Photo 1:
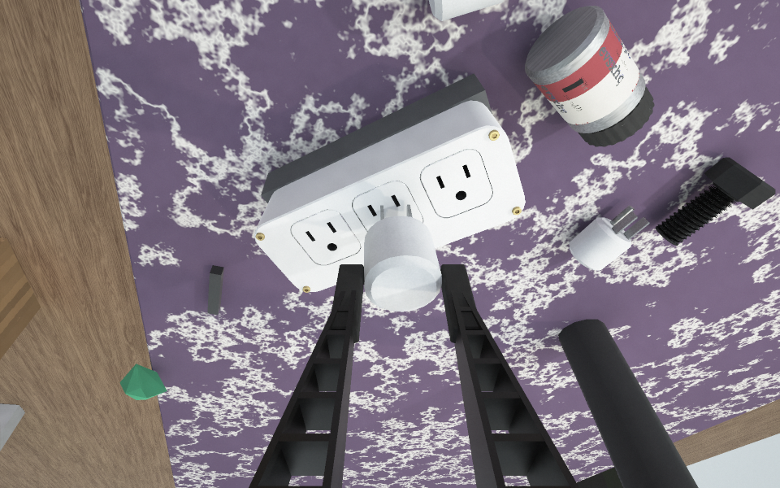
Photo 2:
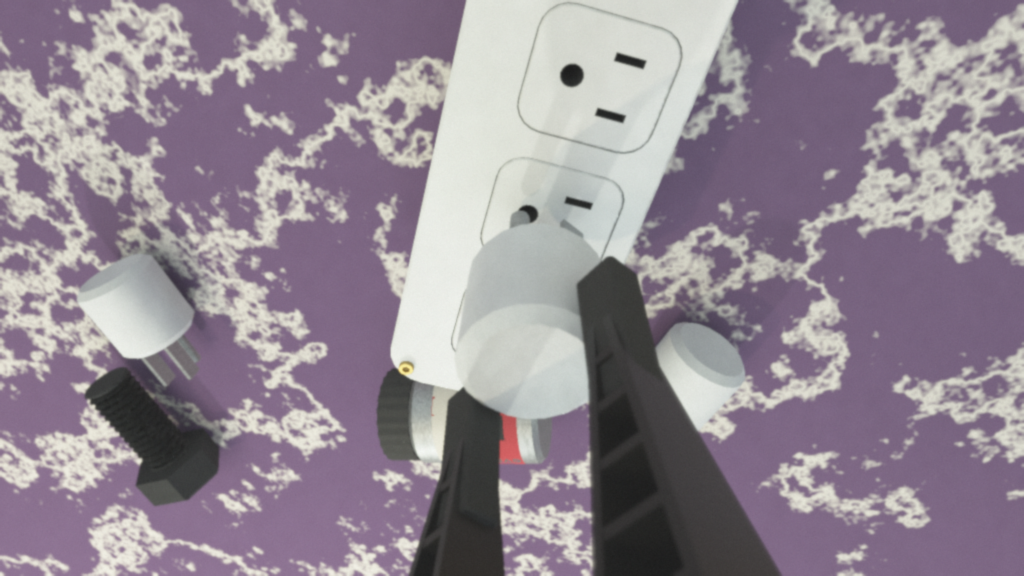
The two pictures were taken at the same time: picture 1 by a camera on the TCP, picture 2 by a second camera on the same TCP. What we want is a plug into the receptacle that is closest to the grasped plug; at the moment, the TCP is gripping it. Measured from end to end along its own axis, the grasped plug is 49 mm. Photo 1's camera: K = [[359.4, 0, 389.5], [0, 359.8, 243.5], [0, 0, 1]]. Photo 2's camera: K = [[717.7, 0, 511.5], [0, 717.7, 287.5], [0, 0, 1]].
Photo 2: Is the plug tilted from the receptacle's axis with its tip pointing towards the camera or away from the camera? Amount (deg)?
2° towards

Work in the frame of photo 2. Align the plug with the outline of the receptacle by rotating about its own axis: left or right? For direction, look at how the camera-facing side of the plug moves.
left

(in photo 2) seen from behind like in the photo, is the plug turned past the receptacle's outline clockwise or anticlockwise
clockwise

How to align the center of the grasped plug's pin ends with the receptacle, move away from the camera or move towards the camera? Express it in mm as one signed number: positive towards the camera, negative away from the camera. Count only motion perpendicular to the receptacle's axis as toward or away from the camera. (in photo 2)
+2

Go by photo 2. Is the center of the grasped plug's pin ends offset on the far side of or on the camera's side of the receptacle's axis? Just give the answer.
far side

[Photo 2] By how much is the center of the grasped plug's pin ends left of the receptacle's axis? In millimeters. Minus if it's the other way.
+3

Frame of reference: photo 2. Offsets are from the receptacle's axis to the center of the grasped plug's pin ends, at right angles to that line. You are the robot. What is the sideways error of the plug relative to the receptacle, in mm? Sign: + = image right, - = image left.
-3 mm
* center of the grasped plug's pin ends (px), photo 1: (394, 219)
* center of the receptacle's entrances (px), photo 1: (388, 213)
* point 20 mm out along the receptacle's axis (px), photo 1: (389, 238)
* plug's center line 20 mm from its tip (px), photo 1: (398, 243)
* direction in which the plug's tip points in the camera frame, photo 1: [-0.06, -0.60, 0.80]
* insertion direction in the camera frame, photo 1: [-0.02, -0.62, 0.79]
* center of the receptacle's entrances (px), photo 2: (550, 220)
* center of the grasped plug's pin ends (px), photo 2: (538, 231)
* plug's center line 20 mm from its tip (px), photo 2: (536, 281)
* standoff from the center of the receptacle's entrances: 3 mm
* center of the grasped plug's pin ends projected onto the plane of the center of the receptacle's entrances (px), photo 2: (538, 225)
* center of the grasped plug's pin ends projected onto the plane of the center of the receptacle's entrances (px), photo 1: (394, 215)

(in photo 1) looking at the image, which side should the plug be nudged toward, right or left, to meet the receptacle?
left

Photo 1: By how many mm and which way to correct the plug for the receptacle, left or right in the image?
3 mm left
